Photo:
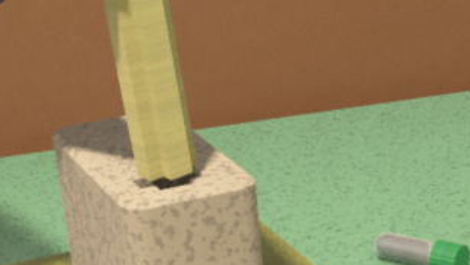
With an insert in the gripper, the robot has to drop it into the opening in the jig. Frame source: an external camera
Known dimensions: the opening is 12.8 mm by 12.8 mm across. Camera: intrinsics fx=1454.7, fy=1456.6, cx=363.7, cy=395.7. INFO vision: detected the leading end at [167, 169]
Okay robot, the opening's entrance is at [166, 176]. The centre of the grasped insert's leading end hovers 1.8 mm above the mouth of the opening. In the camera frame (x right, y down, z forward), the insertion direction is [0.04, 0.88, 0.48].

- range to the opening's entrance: 30.6 cm
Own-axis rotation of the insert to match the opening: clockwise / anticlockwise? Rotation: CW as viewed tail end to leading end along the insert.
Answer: clockwise
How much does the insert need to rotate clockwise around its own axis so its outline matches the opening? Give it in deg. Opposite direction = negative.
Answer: 12.4
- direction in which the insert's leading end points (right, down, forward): [0.11, 0.86, 0.50]
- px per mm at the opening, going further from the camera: 1.6
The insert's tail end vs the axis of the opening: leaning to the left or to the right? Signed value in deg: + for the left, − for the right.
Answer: 3.9
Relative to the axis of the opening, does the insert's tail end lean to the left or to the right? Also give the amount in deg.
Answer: left, 3.9°
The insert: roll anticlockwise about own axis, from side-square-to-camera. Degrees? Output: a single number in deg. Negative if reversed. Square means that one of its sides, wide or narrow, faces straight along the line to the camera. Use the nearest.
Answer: 28.2
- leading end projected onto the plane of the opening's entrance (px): [168, 178]
